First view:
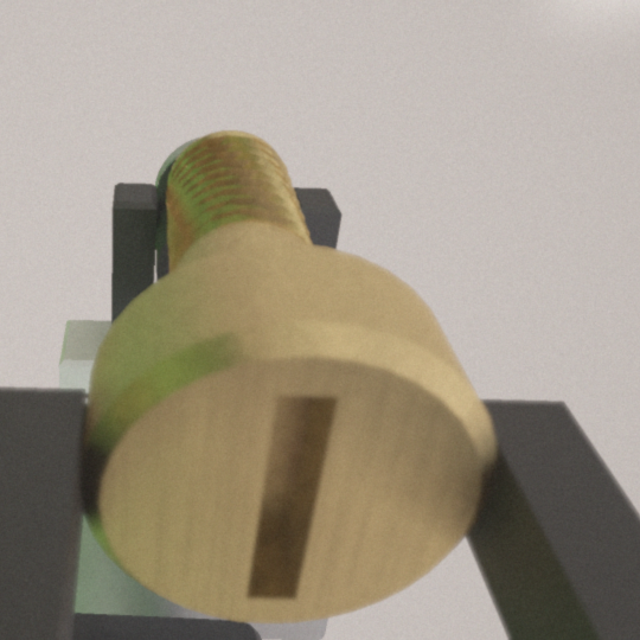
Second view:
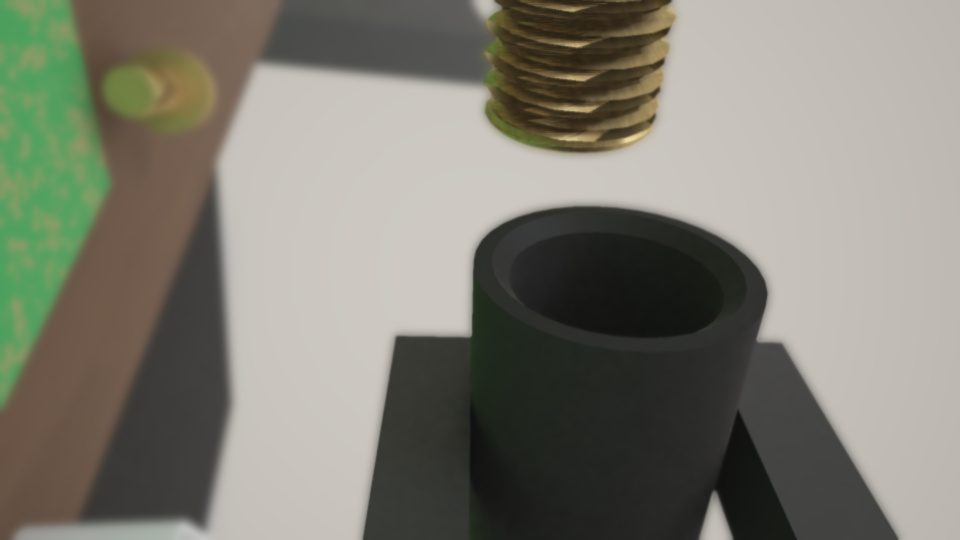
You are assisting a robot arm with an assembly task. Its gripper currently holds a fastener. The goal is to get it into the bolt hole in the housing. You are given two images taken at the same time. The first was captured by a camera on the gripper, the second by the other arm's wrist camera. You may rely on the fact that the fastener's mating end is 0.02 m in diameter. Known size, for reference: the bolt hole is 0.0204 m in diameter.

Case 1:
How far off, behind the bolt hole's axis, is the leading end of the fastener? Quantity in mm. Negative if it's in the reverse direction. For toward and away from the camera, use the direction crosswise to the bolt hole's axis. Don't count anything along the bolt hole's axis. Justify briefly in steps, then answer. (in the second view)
The second view: leading end at [568, 118], bolt hole at [616, 264]
The first view: leading end at [226, 185], bolt hole at [231, 274]
Let g be the gap along the axis, d the offset away from the second view's camera, and s the offset to the right in the second view
s ≈ -6.6 mm
In the second view it looks 15.8 mm out along the axis: 0.88 g + 0.48 d + 0.03 s = 15.8
In the first view it looks -14.3 mm out along the axis: 0.42 g - 0.81 d + 0.41 s = -14.3
Solving: g = 8.1 mm, d = 18.5 mm
Answer: 18.5
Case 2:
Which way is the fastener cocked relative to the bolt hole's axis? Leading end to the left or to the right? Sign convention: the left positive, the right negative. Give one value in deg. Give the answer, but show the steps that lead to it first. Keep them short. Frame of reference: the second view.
Leading end at [568, 118]
10 mm back along its center line: [578, 29]
If it were straight, that would be at [577, 27]
The difference has a component of 1.9 px to the right
At about 9.46 px/mm, that's 1.9 / 9.46 = 0.2 mm
Its back end leans asin(0.2 / 10) = 1° that way, so its leading end points to the left
Answer: 1
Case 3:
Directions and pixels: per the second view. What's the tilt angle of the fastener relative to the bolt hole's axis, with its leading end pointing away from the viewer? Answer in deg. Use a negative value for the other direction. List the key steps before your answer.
If it were straight, the fastener would be seen about 73° from end-on
It's seen about 67° from end-on
Its back end leans 73 - 67 = 6° toward the viewer, so its leading end points away from the viewer
Answer: 6
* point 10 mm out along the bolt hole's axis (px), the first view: [236, 298]
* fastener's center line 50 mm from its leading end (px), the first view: [262, 373]
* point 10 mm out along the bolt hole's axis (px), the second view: [630, 166]
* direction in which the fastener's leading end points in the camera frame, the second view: [-0.02, 0.80, 0.59]
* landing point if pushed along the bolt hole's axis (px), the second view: [562, 184]
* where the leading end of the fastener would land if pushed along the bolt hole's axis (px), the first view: [222, 170]
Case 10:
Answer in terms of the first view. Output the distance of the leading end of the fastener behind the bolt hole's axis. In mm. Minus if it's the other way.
-19.5
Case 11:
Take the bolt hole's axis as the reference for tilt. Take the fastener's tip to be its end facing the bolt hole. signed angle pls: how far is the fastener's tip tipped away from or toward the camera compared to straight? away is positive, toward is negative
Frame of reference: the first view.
-6°
